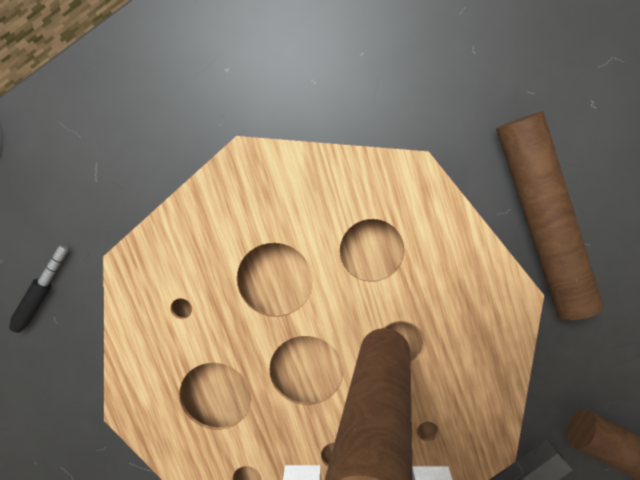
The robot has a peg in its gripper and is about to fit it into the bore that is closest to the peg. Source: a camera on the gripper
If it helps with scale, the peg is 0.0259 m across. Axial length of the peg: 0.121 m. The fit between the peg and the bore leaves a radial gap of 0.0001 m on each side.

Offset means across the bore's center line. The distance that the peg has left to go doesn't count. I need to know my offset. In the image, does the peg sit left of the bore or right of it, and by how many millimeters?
Left of it, 9 mm
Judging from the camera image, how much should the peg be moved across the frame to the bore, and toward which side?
9 mm toward the right
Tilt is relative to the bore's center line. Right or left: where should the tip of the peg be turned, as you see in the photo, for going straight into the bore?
left
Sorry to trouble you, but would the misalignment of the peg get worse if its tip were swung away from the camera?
Yes
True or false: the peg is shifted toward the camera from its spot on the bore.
True
